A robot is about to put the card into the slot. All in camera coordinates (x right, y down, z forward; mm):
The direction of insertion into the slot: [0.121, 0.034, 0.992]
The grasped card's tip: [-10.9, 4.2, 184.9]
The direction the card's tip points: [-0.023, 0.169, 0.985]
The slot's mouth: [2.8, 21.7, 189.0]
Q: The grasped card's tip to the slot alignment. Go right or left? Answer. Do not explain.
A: Right

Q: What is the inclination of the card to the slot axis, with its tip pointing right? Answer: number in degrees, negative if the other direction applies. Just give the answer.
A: -8.2

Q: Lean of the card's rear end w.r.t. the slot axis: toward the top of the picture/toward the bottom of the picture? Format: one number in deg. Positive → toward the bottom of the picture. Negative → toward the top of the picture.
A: -7.8

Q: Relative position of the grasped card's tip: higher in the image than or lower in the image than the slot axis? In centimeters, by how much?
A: Higher, 1.73 cm
